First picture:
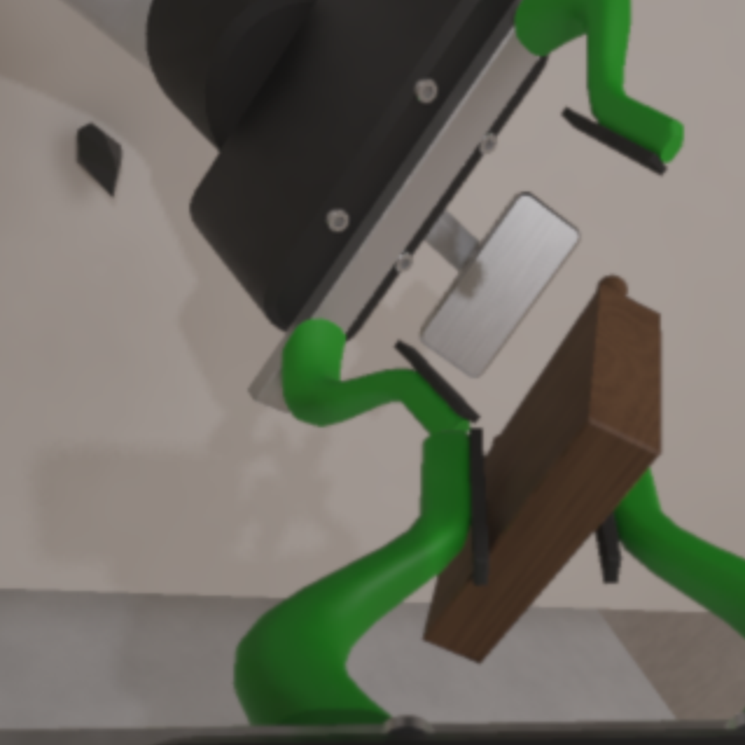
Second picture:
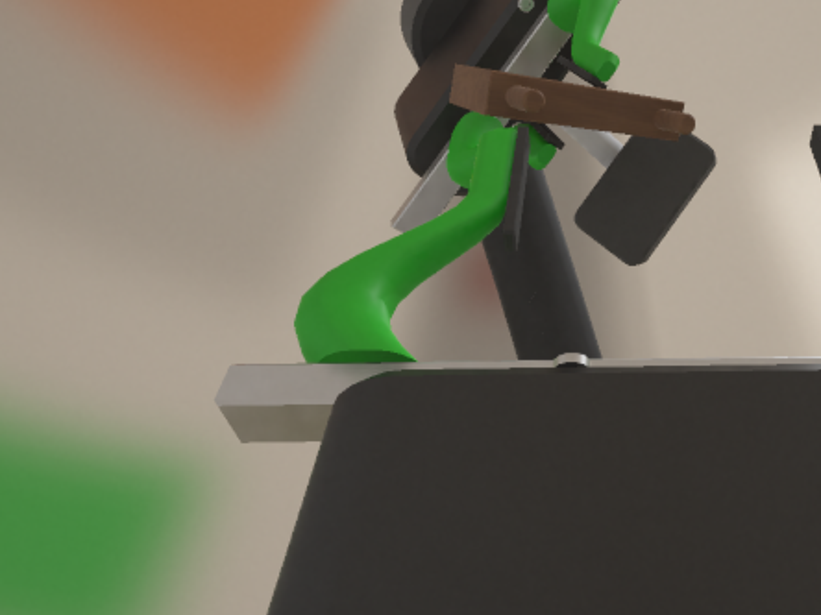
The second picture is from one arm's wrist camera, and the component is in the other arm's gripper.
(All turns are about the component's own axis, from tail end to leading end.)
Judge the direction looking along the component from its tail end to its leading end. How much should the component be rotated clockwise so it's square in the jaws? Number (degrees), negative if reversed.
-25
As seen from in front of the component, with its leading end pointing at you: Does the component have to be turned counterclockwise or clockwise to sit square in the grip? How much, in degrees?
25 degrees clockwise
